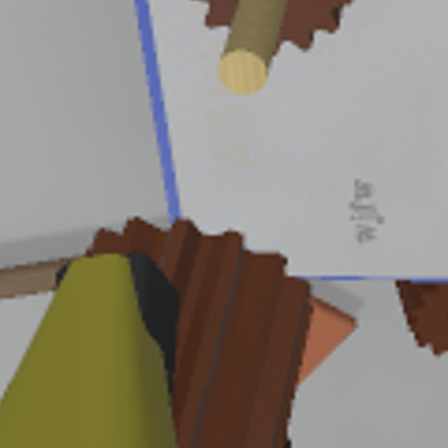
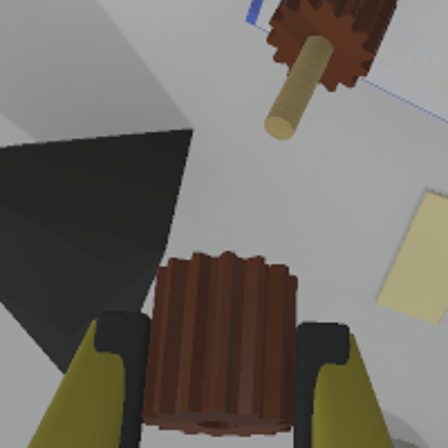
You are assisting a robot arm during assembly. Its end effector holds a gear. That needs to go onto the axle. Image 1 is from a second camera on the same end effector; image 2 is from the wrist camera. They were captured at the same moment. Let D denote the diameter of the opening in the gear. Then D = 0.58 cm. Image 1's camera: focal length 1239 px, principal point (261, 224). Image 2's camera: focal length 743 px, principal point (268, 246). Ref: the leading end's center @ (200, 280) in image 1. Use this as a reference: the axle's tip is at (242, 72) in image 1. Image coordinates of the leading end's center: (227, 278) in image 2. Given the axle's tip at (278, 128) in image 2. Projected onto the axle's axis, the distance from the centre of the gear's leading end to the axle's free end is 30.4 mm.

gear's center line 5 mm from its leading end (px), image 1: (186, 330)
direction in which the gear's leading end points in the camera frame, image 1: [0.21, -0.84, 0.50]
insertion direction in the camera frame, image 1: [0.14, -0.60, 0.79]
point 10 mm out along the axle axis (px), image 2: (257, 170)
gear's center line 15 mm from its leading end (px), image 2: (220, 380)
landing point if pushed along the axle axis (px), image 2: (295, 134)
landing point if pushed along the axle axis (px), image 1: (249, 97)

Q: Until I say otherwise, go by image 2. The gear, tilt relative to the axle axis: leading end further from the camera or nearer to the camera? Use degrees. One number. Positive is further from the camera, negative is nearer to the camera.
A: -7

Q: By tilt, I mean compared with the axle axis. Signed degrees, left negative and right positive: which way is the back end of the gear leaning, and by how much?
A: +21°

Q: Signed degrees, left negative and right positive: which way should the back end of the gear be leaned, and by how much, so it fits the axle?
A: -21°
